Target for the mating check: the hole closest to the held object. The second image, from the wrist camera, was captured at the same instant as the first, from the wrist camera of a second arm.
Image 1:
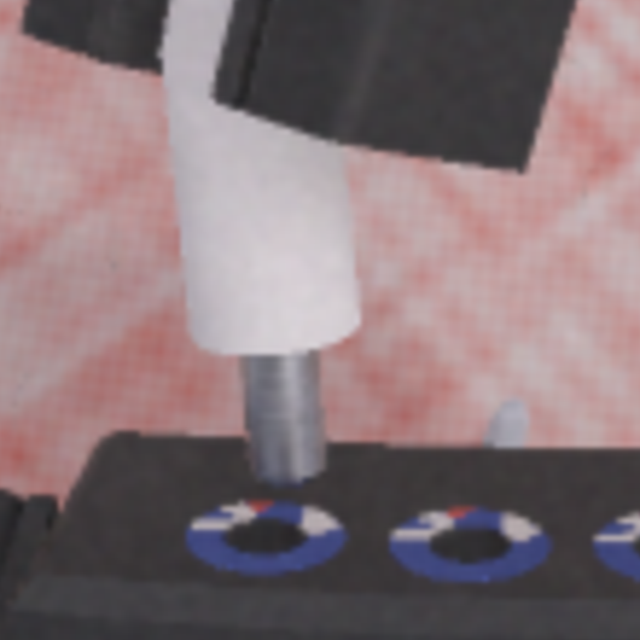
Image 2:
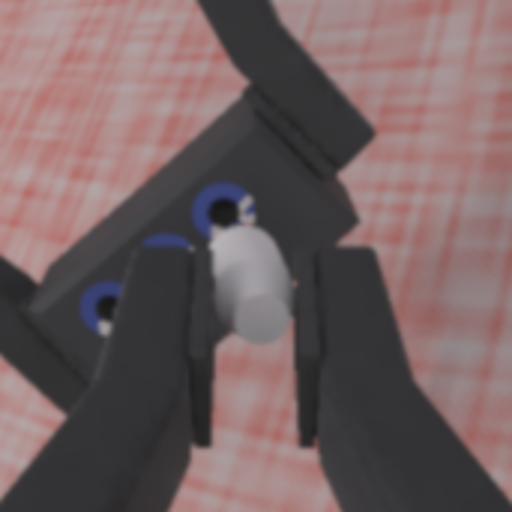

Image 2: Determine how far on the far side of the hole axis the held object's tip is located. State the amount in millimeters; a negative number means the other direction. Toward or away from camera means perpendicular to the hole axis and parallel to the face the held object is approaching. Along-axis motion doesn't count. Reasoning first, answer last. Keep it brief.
Image 2: leading end at (236, 239), hole at (223, 212)
Image 1: leading end at (291, 475), hole at (265, 536)
Let g be the gap along the axis, d the offset away from image 2's camera, and s the offset to the right in image 2
s ≈ 2.0 mm
In image 2 it looks 4.7 mm out along the axis: 0.31 g + 0.95 d - 0.02 s = 4.7
In image 1 it looks 4.3 mm out along the axis: 0.89 g + 0.29 d + 0.35 s = 4.3
Solving: g = 2.7 mm, d = 4.1 mm
Answer: 4.1
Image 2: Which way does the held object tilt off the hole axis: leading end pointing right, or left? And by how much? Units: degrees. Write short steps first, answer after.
Leading end at (236, 239)
30 mm back along its center line: (255, 300)
If it were straight, that would be at (239, 308)
The difference has a component of 17.0 px right
At about 7.13 px/mm, that's 17.0 / 7.13 = 2.4 mm
Its back end leans asin(2.4 / 30) = 5° that way, so its leading end points left
Answer: Left, 5°
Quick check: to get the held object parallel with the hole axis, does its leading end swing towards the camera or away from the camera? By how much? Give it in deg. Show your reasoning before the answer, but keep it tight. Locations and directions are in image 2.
Leading end at (236, 239)
30 mm back along its center line: (255, 300)
If it were straight, that would be at (239, 308)
The difference has a component of 7.7 px towards the camera
At about 6.35 px/mm, that's 7.7 / 6.35 = 1.2 mm
Its back end leans asin(1.2 / 30) = 2° that way, so its leading end points away from the camera
Answer: Towards, 2°
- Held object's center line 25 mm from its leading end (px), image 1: (255, 127)
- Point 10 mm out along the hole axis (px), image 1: (262, 402)
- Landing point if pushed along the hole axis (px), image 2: (236, 234)
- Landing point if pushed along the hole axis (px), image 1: (291, 510)
